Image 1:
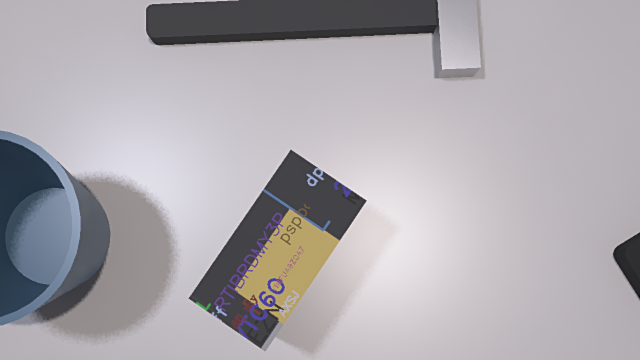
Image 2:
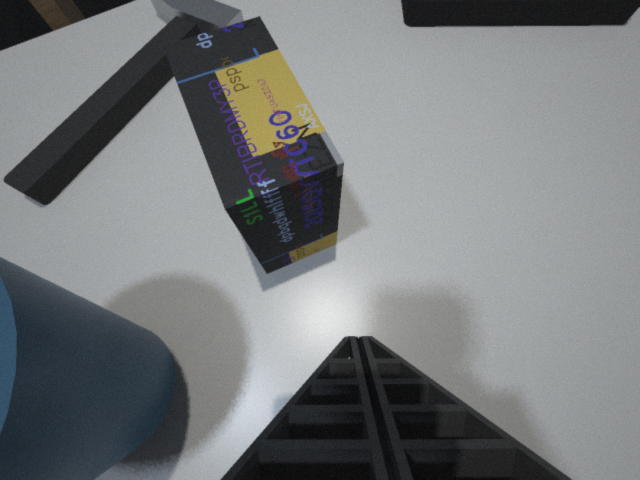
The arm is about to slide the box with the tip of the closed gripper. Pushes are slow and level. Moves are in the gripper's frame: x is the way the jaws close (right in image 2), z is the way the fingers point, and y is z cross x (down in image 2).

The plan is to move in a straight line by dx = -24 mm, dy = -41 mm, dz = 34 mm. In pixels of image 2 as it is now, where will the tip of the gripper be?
(284, 192)

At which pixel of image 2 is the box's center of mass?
(263, 161)

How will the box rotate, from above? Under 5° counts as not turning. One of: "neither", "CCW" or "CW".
neither

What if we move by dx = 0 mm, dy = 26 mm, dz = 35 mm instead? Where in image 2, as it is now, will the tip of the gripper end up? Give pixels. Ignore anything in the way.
(347, 345)

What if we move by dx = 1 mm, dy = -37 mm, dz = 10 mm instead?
(360, 218)
